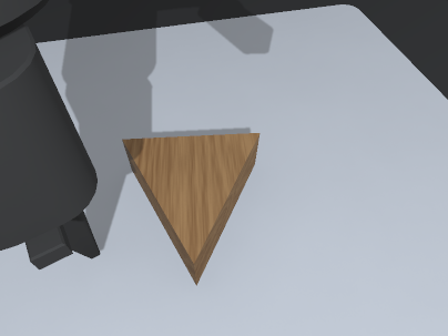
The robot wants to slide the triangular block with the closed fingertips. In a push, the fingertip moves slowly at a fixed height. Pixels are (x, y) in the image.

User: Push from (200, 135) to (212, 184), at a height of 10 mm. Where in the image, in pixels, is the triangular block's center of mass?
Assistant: (193, 186)

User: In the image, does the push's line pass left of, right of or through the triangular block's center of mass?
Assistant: Right of it

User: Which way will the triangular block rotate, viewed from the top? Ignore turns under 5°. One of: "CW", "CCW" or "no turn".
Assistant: CW
